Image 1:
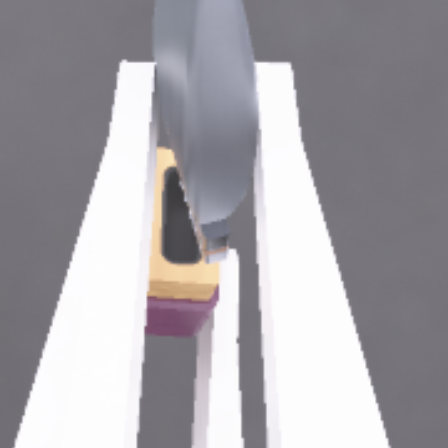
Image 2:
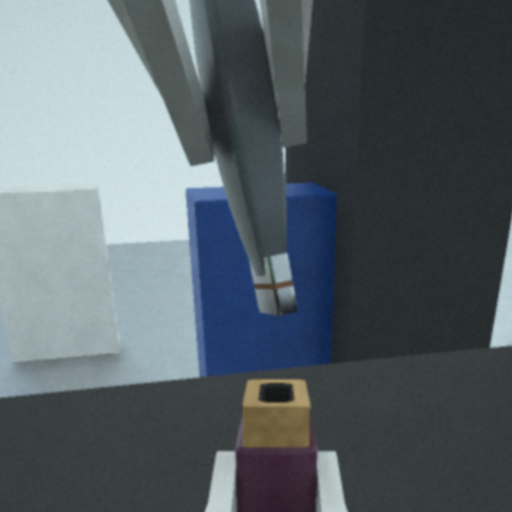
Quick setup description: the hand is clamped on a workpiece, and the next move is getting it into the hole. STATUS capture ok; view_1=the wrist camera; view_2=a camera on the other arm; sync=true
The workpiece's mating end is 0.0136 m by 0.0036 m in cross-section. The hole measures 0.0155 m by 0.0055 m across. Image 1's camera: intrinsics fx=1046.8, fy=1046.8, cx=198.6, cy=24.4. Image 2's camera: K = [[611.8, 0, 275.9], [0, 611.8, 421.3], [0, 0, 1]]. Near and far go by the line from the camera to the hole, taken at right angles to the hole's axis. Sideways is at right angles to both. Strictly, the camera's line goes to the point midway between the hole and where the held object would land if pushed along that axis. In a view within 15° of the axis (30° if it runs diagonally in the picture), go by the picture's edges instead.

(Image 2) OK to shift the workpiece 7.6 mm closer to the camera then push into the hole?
No. That move goes the wrong way. Tilt the workpiece's tail end 11 degrees right, pivoting on its leading end. Turn it 16 degrees clockwise, as seen from its tail end. Move the workpiece 7.6 mm farther from the camera. Then push it straight in.
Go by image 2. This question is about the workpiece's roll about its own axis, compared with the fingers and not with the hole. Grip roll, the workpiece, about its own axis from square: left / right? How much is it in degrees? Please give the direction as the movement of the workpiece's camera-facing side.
Right, 16 degrees
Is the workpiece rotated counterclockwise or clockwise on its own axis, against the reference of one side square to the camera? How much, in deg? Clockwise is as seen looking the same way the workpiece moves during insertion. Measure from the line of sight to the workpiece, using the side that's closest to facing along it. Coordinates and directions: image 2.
Counterclockwise, 15 degrees
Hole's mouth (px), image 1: (182, 213)
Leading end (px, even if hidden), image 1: (203, 219)
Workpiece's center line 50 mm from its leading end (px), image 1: (205, 27)
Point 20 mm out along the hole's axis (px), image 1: (207, 160)
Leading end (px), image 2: (277, 311)
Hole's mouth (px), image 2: (276, 392)
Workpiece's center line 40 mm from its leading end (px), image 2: (230, 63)
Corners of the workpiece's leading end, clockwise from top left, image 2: (259, 312), (276, 308), (297, 311), (278, 315)
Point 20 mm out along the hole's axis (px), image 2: (276, 288)
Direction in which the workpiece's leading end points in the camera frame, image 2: [0.19, 0.94, 0.27]
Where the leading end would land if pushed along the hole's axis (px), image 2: (277, 401)
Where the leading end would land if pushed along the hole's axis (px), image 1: (183, 260)
